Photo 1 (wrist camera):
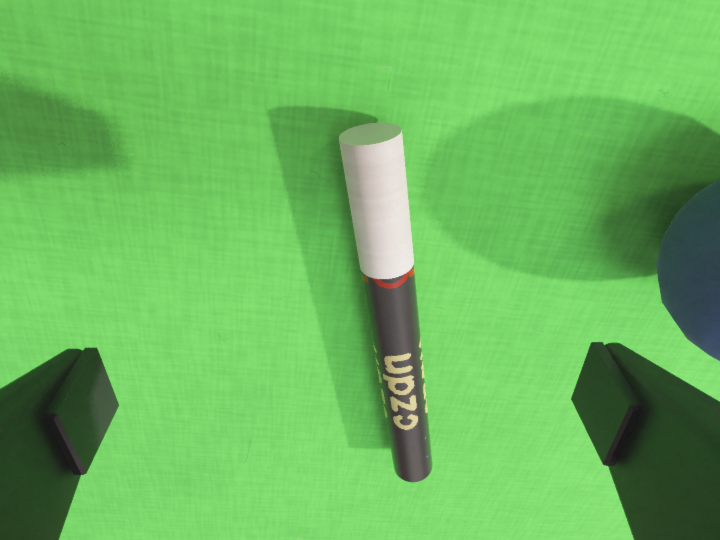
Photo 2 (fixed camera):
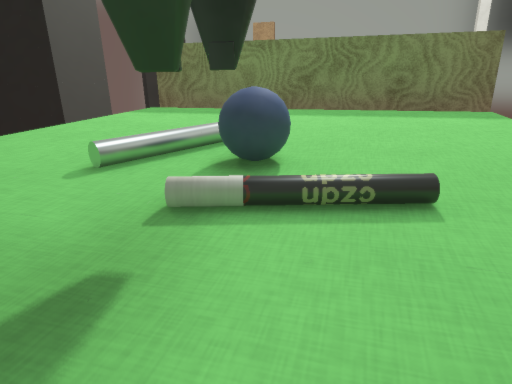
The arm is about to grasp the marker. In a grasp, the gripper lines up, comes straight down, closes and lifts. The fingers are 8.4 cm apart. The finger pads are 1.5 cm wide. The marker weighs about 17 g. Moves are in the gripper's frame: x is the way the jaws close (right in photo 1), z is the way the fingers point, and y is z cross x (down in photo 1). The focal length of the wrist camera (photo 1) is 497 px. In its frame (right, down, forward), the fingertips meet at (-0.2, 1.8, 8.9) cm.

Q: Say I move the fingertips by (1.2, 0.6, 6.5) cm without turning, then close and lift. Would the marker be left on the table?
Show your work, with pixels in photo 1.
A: Open fingertips: (244, 227) and (529, 226)
Their height above the table: 0.4 cm
Way in: clear.
The fingers overlap it by 1.2 cm from their tips.
Width at the pads: 1.7 cm
Once gripped, the pads press on it head-on.
Weight: about 17 g
Center of mass: (396, 337), 4.0 cm horizontally from the middle of where it's gripped
The pads can hold that.
Answer: No.

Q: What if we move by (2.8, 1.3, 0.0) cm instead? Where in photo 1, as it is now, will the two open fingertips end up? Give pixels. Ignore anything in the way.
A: (276, 422) and (704, 416)

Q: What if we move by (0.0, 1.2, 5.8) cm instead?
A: (200, 258) and (490, 256)

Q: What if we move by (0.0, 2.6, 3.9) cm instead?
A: (192, 337) and (500, 334)

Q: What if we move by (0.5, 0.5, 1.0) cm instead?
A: (161, 354) and (577, 350)

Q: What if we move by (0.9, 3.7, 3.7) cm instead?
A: (229, 372) and (525, 368)
